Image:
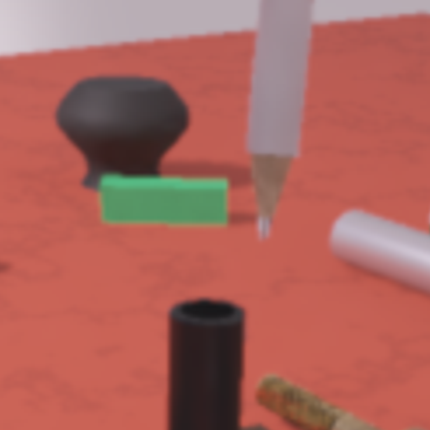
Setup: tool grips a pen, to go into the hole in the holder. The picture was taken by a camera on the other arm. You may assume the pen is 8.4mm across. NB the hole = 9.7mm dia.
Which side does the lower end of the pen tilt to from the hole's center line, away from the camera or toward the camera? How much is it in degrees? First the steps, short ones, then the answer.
If it were straight, the pen would be seen about 74° from end-on
It's seen about 87° from end-on
Its tail end leans 87 - 74 = 13° away from the camera, so its lower end points toward the camera
Final answer: toward, 13°
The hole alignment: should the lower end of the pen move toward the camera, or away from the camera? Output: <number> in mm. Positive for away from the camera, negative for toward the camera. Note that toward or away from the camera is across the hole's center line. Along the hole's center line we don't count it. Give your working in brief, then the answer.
Lower end at [263, 239], hole at [207, 309]
Gap along the axis ≈ 13.3 mm
Pushed straight in, it lands at [259, 317]
Its miss has a component of 5.7 px toward the camera
Scale that way ≈ 2.01 px/mm
Offset = 5.7 / 2.01 = 2.8 mm
Final answer: +2.8
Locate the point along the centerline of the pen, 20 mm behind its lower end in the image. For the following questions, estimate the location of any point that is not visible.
[276, 110]
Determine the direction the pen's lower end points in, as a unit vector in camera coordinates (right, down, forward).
[-0.08, 0.97, 0.23]
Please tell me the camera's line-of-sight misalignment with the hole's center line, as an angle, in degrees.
71°
